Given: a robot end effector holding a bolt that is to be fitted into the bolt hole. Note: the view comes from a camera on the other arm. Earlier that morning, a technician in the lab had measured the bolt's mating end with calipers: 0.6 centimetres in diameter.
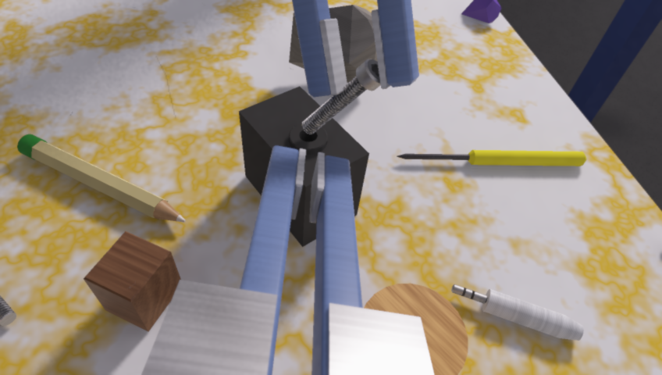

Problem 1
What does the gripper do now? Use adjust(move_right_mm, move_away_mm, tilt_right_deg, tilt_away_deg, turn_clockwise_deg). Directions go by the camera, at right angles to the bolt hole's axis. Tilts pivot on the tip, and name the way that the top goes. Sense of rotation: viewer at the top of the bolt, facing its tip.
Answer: adjust(0.4, 0.1, -33, 9, 0)
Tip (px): (307, 127)
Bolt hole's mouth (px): (308, 135)
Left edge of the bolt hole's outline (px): (299, 134)
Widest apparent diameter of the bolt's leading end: 15 px
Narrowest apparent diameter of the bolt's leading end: 10 px
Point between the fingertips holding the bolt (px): (363, 89)
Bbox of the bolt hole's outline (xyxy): [299, 128, 317, 141]
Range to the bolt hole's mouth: 18.4 cm
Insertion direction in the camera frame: [-0.07, 0.63, 0.78]
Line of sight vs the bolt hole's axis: 45.2°
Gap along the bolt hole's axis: 0.0041 m
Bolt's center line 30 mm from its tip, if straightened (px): (311, 62)
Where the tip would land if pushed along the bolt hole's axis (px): (307, 135)
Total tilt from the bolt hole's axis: 34.2°
